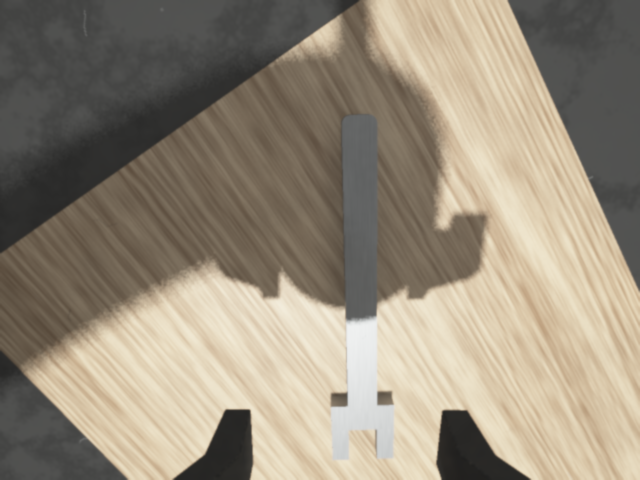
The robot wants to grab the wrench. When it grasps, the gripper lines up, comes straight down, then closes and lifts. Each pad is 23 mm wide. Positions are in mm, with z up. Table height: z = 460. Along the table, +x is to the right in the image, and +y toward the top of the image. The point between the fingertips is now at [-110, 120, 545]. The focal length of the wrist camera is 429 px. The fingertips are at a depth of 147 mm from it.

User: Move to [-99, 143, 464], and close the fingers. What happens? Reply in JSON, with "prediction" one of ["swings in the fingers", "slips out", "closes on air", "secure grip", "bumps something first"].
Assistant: {"prediction": "secure grip"}

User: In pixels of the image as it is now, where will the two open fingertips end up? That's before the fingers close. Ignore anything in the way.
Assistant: [296, 283] and [422, 283]

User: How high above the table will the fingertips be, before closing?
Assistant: 4 mm
